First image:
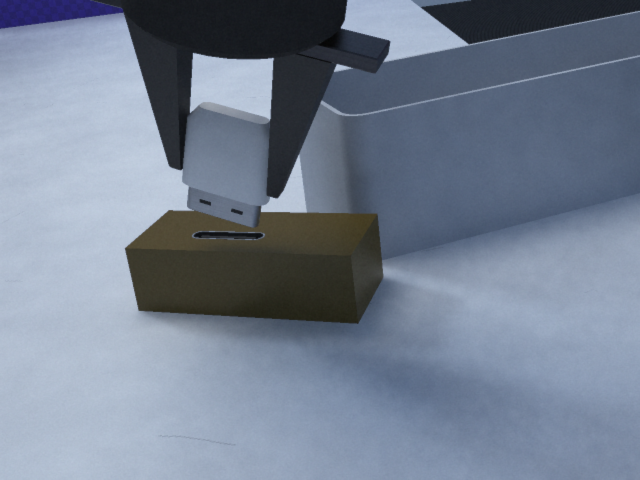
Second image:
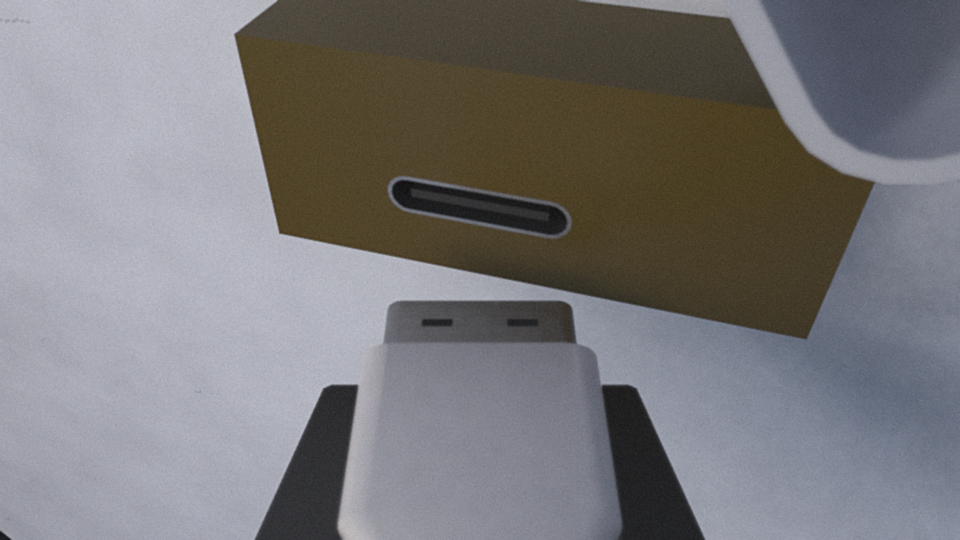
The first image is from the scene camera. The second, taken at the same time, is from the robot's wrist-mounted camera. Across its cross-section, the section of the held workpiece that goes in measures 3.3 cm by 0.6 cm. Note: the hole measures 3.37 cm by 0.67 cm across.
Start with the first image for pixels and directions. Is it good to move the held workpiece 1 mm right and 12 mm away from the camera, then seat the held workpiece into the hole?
Not yet. Swing the held workpiece's rear end 14° left and 9° away from the camera, pivoting on its leading end. Then make that move, and push it straight in.
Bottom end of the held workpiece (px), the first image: (222, 215)
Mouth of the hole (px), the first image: (227, 235)
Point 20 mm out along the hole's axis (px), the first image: (220, 193)
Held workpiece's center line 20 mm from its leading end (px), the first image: (227, 173)
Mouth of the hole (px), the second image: (477, 207)
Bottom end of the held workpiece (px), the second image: (480, 311)
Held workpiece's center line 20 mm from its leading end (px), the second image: (480, 402)
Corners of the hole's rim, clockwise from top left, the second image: (392, 177), (567, 208), (564, 237), (394, 206)
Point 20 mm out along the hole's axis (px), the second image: (442, 277)
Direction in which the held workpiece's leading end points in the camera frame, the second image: [0.00, -0.68, 0.73]
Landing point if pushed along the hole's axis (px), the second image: (501, 259)
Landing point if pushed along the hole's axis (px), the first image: (227, 246)
